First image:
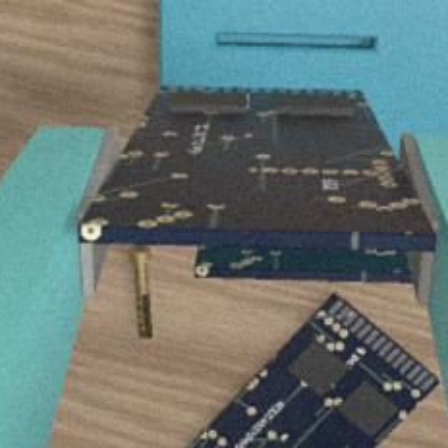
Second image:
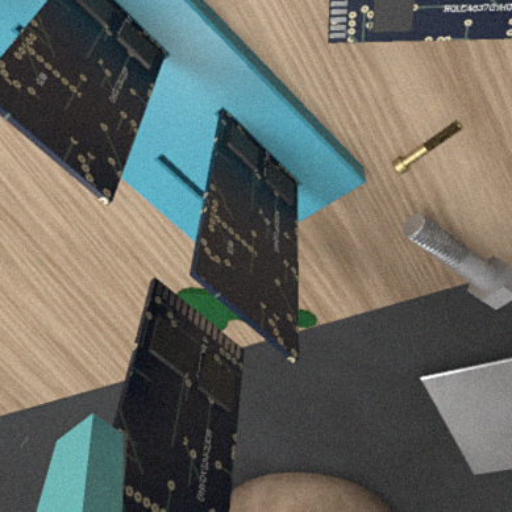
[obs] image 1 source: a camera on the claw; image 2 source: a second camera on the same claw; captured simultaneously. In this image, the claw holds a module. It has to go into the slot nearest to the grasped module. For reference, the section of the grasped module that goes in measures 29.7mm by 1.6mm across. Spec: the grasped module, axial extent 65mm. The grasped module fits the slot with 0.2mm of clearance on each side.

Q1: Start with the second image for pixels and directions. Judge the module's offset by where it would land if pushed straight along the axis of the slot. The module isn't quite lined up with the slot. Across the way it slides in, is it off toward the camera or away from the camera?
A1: away

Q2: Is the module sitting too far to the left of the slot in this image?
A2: No

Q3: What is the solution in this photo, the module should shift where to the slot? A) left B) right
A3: A

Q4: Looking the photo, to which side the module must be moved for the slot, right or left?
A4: Left
